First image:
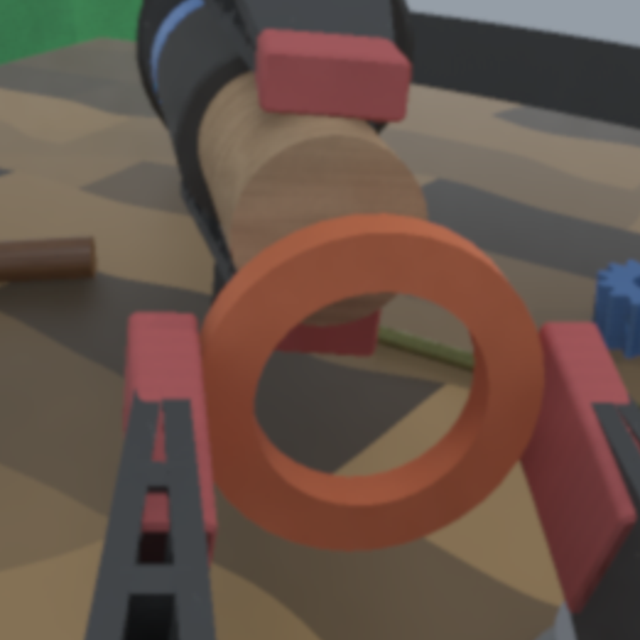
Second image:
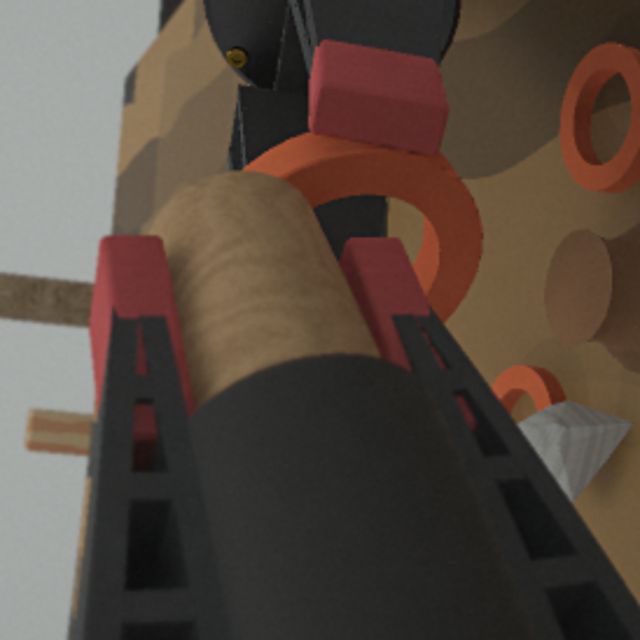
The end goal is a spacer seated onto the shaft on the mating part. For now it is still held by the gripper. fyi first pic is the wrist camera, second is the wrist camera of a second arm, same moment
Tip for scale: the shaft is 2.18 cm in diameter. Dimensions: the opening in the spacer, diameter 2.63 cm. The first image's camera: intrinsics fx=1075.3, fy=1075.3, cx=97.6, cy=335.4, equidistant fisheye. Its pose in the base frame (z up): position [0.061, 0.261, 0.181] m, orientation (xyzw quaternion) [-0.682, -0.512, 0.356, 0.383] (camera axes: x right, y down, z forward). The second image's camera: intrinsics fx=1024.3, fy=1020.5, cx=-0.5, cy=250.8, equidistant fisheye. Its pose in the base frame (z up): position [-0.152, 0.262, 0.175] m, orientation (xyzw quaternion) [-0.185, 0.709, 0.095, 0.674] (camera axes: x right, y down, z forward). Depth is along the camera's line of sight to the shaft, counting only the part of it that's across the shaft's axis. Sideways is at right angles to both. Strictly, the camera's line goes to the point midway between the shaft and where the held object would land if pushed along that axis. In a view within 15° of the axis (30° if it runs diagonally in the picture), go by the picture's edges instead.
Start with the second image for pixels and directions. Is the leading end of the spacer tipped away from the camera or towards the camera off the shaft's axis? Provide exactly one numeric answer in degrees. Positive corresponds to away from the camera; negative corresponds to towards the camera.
+2

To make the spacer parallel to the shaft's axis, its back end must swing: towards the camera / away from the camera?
Away

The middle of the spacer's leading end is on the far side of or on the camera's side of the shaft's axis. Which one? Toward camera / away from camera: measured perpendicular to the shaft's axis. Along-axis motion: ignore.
Far side

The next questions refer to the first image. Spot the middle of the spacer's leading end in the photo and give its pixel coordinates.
(363, 378)

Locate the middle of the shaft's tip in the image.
(331, 233)

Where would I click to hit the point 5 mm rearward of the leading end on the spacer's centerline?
(371, 399)

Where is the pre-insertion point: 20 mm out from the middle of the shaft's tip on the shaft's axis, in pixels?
(376, 310)

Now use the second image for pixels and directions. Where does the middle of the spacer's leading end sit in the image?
(347, 276)

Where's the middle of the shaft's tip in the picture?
(232, 245)

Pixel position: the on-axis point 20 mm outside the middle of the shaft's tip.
(203, 163)

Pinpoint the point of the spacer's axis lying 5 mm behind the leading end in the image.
(337, 253)

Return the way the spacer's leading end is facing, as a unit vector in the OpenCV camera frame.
[0.02, 0.61, -0.79]

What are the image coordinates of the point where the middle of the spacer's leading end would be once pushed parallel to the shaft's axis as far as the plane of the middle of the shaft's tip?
(349, 281)

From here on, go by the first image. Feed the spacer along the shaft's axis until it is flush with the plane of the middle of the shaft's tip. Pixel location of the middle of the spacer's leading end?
(361, 374)

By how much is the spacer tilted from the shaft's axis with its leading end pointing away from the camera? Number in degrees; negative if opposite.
+2

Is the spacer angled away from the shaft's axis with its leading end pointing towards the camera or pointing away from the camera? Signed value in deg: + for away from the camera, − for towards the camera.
+2
